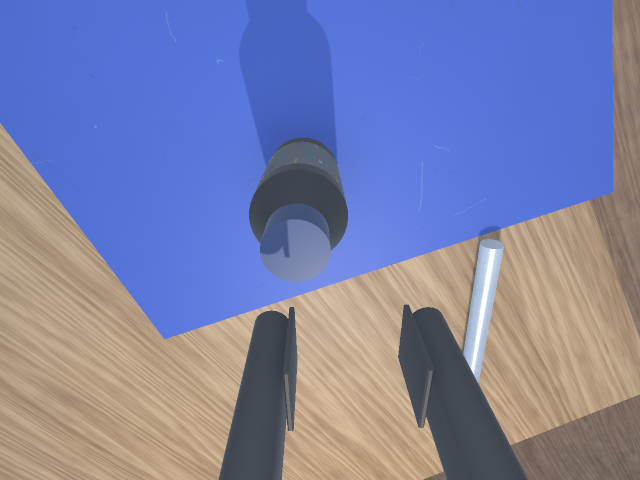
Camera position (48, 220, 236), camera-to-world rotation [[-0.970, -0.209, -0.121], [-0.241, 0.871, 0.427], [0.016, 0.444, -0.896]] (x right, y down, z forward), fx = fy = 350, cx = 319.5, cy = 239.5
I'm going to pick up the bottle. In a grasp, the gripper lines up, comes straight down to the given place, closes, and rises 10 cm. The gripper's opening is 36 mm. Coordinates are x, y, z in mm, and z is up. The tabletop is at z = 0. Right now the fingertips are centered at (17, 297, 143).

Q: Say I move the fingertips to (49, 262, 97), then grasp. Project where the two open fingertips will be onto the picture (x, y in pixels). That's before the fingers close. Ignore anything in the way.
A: (243, 179) and (331, 177)

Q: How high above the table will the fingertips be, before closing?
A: 97 mm

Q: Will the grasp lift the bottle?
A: No.
